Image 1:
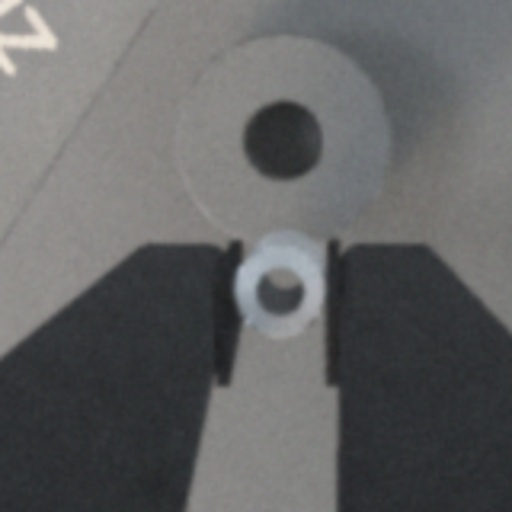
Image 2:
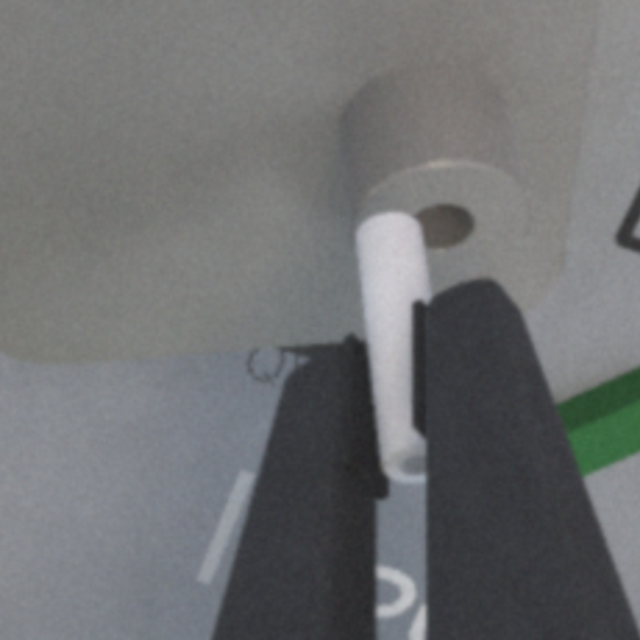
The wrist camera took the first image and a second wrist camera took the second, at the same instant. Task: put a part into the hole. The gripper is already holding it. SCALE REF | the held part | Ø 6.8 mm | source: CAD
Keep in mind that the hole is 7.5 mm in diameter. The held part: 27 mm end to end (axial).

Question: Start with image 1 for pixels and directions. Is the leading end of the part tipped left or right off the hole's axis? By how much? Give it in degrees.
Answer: 1 degree left

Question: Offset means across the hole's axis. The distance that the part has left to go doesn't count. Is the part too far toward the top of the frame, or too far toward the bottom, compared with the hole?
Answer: Too far toward the bottom

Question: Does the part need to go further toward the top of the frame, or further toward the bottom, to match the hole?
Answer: Further toward the top

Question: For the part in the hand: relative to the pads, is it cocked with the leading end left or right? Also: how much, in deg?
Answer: 1 degree left
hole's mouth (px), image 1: (283, 140)
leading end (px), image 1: (285, 268)
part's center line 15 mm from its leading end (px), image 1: (283, 279)
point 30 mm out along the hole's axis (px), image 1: (268, 148)
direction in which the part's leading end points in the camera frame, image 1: [-0.04, -0.02, 1.00]
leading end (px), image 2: (388, 234)
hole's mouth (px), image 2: (440, 228)
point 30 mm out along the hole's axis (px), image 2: (477, 454)
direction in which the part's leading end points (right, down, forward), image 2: [-0.10, -0.83, 0.55]
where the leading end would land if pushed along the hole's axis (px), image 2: (380, 175)
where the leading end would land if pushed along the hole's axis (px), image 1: (289, 260)

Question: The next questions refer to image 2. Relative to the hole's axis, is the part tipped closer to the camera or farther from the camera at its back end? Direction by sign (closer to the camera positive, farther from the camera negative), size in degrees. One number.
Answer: -2

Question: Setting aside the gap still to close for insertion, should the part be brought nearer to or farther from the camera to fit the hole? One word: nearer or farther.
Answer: farther

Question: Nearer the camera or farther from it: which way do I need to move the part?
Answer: Farther from it.

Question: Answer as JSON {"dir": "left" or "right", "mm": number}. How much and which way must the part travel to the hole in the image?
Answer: {"dir": "right", "mm": 5.6}
